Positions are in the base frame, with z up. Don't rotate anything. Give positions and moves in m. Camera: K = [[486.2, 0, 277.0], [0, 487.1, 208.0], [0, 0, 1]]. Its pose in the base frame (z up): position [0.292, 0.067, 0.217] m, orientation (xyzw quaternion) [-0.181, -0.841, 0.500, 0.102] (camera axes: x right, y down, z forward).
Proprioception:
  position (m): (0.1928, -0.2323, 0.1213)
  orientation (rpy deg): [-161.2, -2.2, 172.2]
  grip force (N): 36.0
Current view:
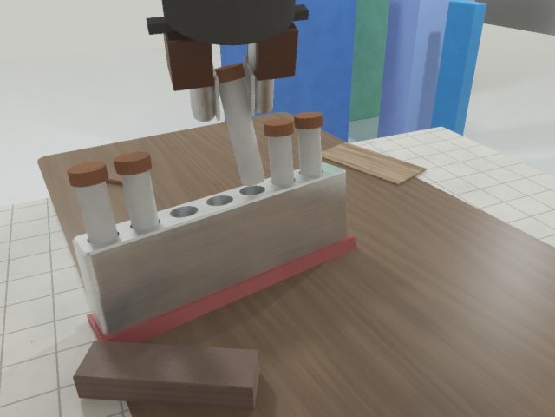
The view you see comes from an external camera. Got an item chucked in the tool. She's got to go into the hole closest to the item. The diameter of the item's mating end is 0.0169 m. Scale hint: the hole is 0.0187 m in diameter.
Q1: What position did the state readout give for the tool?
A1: (0.1928, -0.2323, 0.1213)
